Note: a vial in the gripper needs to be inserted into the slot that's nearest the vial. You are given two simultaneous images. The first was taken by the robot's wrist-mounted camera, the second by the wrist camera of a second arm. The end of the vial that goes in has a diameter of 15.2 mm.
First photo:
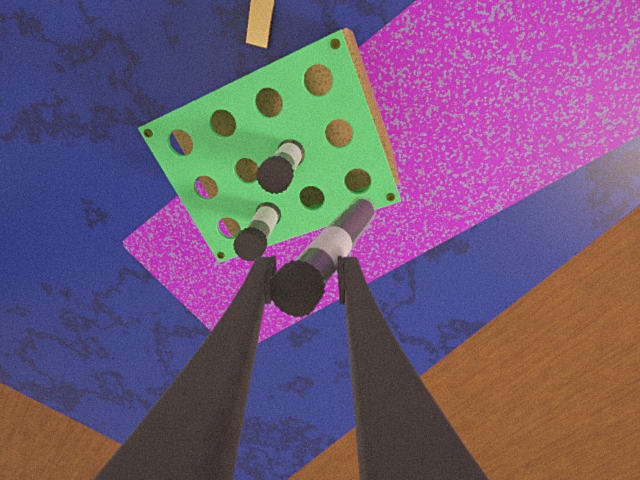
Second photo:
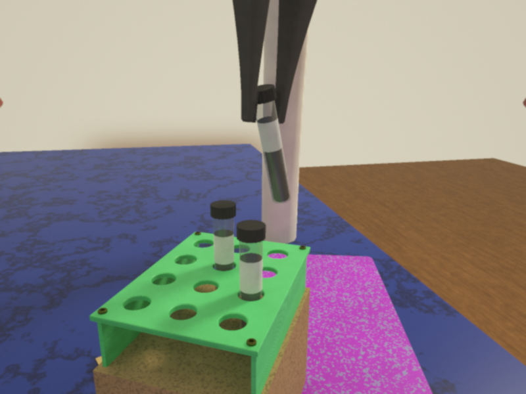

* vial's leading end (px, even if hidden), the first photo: [363, 208]
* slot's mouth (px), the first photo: [357, 181]
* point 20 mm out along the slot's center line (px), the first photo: [356, 192]
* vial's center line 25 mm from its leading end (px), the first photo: [349, 225]
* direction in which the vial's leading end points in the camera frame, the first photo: [0.38, -0.40, 0.83]
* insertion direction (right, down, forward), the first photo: [0.12, -0.46, 0.88]
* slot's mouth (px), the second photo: [277, 253]
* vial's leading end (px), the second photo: [281, 199]
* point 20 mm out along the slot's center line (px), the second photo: [277, 231]
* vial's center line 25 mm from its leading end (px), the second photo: [276, 171]
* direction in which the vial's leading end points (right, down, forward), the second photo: [0.18, 0.87, 0.47]
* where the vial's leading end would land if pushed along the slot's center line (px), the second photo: [280, 252]
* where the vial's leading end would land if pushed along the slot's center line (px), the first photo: [364, 181]

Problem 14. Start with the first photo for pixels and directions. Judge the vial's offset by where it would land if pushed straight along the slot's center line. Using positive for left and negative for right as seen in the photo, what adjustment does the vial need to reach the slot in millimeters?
+4.6 mm

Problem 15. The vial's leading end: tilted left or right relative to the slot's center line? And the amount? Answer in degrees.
15.5 degrees right

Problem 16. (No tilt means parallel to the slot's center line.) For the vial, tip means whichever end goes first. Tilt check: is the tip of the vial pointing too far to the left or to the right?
right

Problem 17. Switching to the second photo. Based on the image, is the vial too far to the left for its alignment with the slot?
No

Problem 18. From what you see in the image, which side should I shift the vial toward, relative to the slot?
The left
